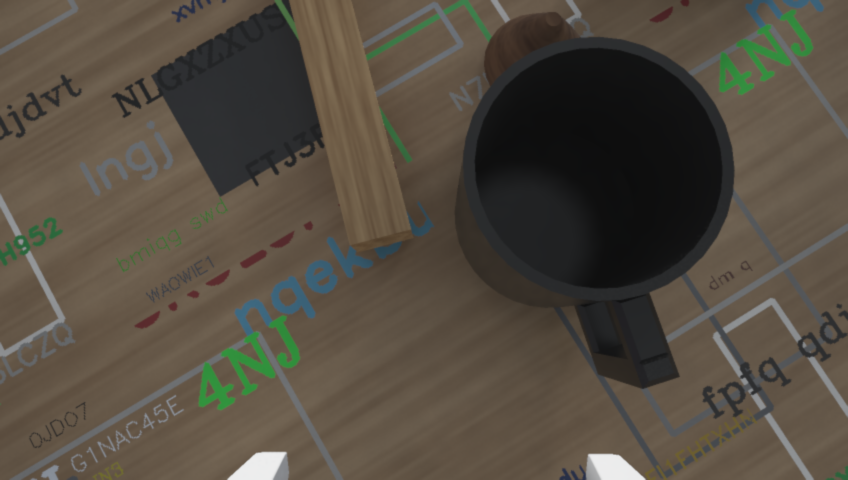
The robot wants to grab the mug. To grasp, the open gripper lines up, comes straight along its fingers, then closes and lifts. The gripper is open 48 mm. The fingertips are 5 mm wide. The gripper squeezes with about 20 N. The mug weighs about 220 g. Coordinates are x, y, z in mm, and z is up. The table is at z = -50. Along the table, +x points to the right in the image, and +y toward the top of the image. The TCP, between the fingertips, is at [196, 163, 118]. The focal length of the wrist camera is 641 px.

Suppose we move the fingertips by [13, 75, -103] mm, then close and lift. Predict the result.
It's held firmly, and lifts cleanly.
